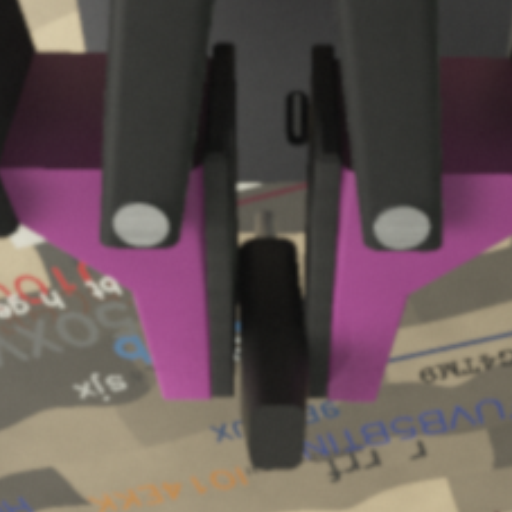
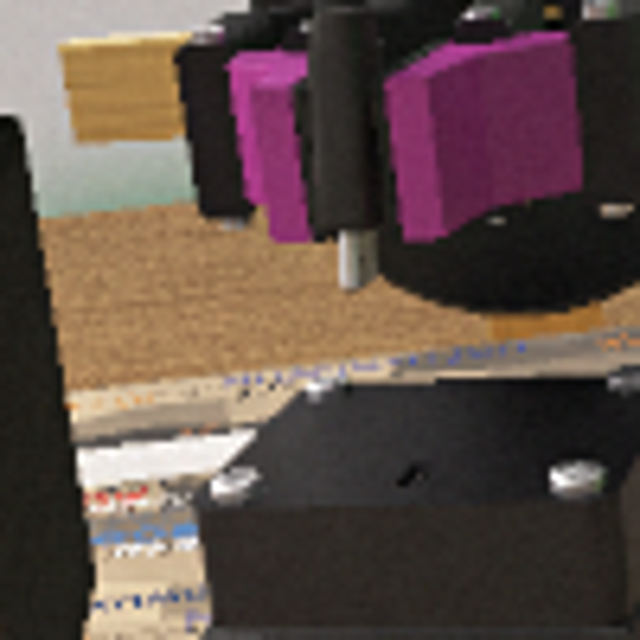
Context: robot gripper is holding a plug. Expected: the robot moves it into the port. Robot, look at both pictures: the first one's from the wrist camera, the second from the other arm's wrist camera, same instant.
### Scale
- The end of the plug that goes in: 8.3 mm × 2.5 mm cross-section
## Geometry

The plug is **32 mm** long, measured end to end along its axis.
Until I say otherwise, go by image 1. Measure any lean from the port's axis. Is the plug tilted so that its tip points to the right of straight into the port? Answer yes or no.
no

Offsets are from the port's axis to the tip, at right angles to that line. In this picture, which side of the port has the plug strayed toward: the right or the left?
It has strayed toward the left.

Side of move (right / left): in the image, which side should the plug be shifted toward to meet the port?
Right

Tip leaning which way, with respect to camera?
Away from the camera.
